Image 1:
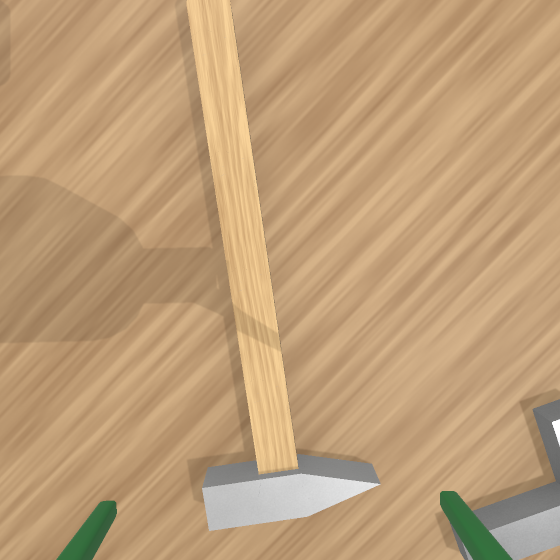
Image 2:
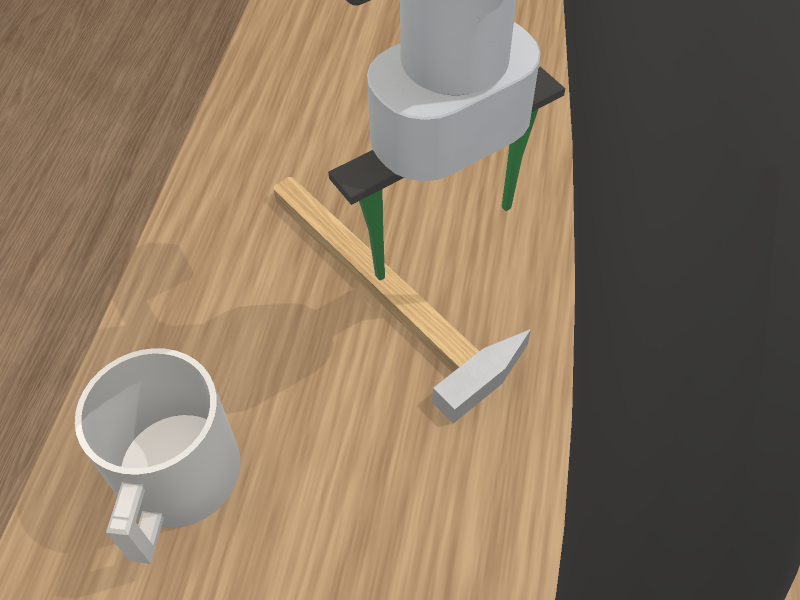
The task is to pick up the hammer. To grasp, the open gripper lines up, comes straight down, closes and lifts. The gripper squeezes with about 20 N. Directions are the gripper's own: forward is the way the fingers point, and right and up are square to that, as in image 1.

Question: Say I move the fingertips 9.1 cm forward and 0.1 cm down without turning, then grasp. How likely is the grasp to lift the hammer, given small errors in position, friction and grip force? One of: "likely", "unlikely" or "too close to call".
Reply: too close to call

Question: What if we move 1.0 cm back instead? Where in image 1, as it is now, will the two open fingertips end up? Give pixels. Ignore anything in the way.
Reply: (103, 530) and (453, 520)

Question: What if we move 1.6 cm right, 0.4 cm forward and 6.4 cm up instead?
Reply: (170, 268) and (497, 260)
